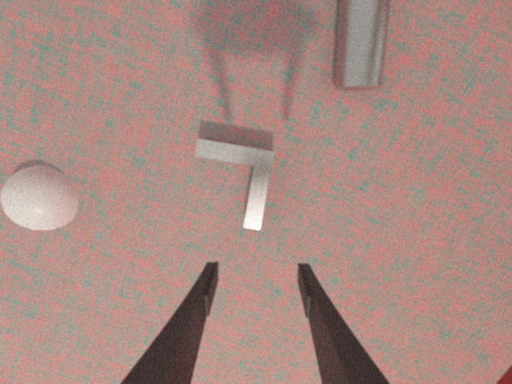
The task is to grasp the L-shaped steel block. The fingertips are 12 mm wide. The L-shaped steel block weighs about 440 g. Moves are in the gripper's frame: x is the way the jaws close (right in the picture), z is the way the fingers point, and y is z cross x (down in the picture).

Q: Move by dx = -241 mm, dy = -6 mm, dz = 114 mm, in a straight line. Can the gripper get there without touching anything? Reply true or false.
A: false
